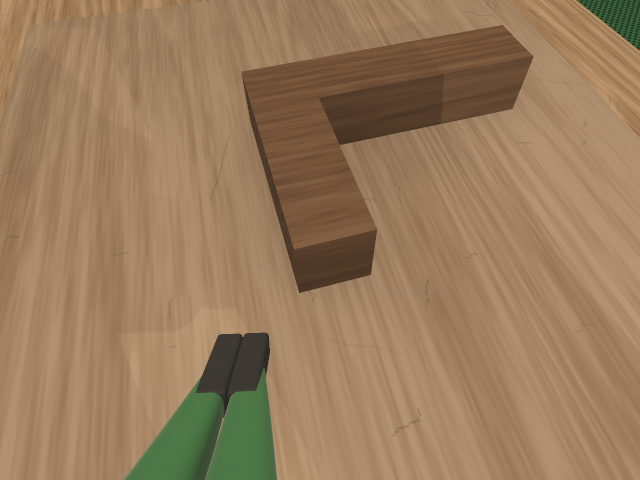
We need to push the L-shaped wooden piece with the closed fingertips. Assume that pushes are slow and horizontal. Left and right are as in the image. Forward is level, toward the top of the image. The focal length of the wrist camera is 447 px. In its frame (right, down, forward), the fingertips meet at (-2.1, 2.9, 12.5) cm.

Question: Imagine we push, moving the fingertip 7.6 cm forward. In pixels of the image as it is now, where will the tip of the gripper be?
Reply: (262, 154)

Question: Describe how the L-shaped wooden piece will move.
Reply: It slides along with almost no turn.
